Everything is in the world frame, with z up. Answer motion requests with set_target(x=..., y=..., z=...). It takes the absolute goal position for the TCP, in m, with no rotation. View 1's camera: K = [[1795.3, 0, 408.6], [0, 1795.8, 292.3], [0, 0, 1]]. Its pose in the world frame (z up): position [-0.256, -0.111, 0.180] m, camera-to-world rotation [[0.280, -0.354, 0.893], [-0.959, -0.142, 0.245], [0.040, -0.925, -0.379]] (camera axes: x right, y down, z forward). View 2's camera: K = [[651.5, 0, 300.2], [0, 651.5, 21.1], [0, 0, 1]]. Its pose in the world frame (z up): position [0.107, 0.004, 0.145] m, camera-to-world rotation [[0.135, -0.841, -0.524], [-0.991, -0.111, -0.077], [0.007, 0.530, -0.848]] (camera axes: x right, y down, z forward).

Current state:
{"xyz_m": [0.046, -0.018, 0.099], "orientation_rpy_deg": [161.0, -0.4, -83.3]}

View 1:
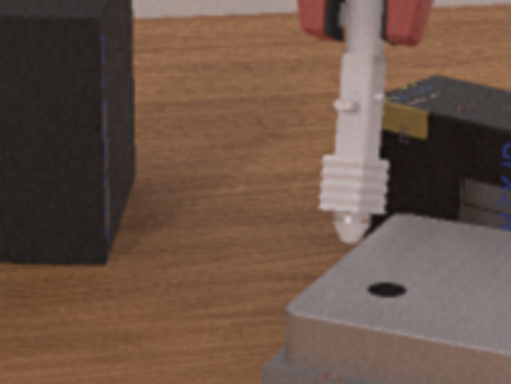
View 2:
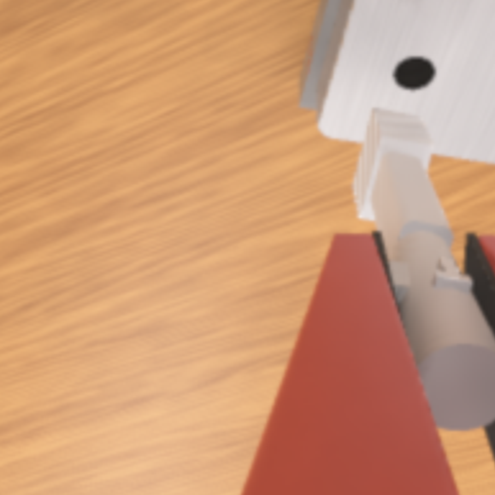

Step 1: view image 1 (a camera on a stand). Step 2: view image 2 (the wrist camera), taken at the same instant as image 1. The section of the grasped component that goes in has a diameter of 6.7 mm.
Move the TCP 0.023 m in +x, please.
set_target(x=0.069, y=-0.018, z=0.099)

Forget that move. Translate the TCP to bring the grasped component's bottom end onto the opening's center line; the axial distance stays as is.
set_target(x=0.052, y=-0.024, z=0.099)
